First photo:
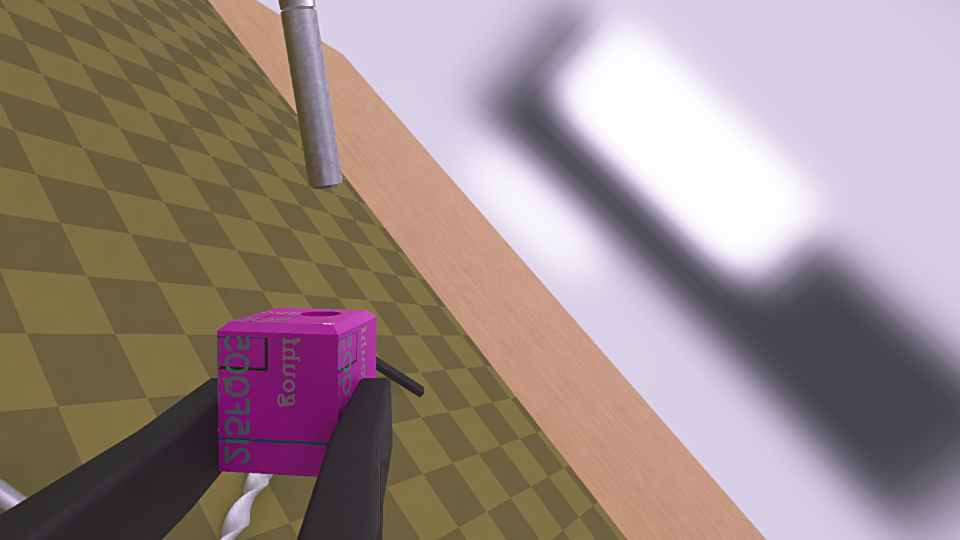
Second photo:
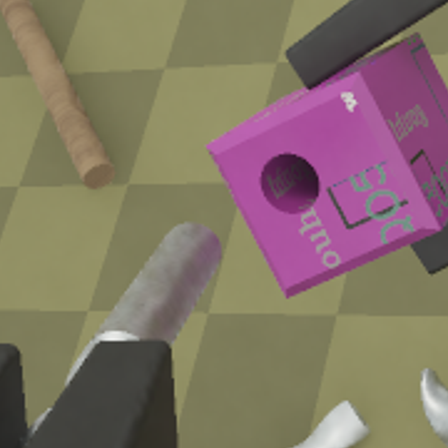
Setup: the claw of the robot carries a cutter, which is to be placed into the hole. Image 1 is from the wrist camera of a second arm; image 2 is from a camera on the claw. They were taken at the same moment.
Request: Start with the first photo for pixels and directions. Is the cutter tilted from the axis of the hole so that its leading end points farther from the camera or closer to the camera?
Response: farther

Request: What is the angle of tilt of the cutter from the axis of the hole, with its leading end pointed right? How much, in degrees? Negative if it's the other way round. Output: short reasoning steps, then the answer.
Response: Leading end at (326, 187)
30 mm back along its center line: (304, 47)
If it were straight, that would be at (326, 52)
The difference has a component of 22.3 px left
At about 4.76 px/mm, that's 22.3 / 4.76 = 4.7 mm
Its tail end leans asin(4.7 / 30) = 9° that way, so its leading end points right
Answer: 9

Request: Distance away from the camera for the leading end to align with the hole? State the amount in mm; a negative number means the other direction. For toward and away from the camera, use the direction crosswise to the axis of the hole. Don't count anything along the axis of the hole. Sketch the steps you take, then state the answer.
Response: The first photo: leading end at (326, 187), hole at (320, 313)
The second photo: leading end at (193, 249), hole at (290, 183)
Let g be the gap along the axis, d the offset away from the first photo's camera, and s the offset to the right in the first photo
s ≈ 1.2 mm
In the first photo it looks 28.5 mm out along the axis: 0.99 g + 0.13 d = 28.5
In the second photo it looks 14.3 mm out along the axis: 0.45 g + 0.88 d + 0.14 s = 14.3
Solving: g = 28.6 mm, d = 1.4 mm
Answer: -1.4
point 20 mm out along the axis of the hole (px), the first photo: (320, 224)
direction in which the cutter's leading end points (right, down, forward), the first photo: [0.10, 0.97, 0.24]
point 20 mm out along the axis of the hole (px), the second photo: (233, 227)
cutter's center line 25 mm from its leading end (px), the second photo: (146, 322)
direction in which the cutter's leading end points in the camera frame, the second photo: [-0.02, -0.19, 0.98]
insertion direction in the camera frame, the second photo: [0.21, -0.20, 0.96]
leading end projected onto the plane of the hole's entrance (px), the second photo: (278, 184)
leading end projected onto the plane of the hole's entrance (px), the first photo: (326, 312)

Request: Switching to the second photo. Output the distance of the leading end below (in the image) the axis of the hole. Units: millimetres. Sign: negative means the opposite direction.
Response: 0.2
